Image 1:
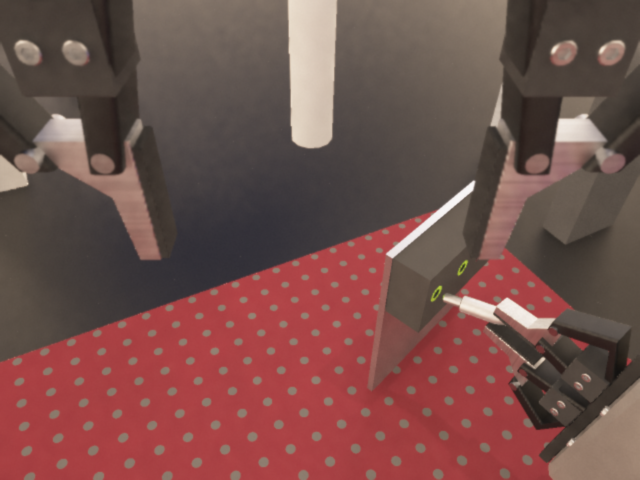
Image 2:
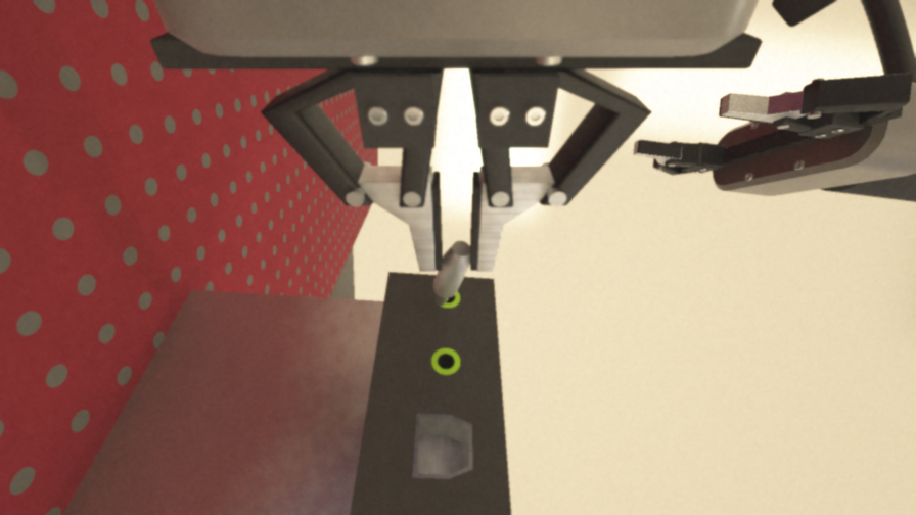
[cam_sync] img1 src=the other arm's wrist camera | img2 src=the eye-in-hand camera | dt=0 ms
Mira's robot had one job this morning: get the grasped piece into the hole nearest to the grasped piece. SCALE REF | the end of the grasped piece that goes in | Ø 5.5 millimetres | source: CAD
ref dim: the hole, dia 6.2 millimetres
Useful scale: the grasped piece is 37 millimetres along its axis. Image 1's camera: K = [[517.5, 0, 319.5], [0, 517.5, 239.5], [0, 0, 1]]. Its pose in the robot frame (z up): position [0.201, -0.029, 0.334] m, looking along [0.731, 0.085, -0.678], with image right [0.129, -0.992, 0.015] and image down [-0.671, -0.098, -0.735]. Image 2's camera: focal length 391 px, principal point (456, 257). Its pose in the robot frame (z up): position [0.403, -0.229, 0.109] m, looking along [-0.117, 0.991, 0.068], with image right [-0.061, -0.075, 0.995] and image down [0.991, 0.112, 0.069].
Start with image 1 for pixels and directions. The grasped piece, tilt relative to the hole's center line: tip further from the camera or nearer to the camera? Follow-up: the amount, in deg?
nearer, 1°

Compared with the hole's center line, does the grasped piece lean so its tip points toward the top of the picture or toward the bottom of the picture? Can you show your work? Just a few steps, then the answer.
Tip at (443, 296)
20 mm back along its center line: (478, 309)
If it were straight, that would be at (475, 316)
The difference has a component of 7.6 px toward the top of the picture
At about 1.84 px/mm, that's 7.6 / 1.84 = 4.1 mm
Its back end leans asin(4.1 / 20) = 12° that way, so its tip points toward the bottom of the picture
Answer: down

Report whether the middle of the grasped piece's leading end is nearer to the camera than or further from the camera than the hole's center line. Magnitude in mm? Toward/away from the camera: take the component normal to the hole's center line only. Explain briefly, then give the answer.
Image 1: tip at (443, 296), hole at (436, 293)
Image 2: tip at (439, 299), hole at (447, 297)
Let g be the gap along the axis, d the offset away from image 1's camera, and s the offset downward in image 1
s ≈ -0.7 mm
In image 1 it looks 4.4 mm out along the axis: 0.96 g + 0.27 d = 4.4
In image 2 it looks -1.3 mm out along the axis: 0.59 g - 0.58 d + 0.56 s = -1.3
Solving: g = 3.2 mm, d = 4.8 mm
Answer: further, 4.8 mm
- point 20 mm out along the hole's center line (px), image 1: (467, 312)
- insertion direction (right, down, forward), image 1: [-0.74, -0.47, 0.49]
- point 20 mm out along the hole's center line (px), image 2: (452, 264)
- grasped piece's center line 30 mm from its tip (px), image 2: (456, 259)
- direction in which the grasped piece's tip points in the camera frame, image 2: [-0.22, 0.52, 0.83]
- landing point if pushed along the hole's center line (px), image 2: (439, 304)
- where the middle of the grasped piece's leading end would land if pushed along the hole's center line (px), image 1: (439, 293)
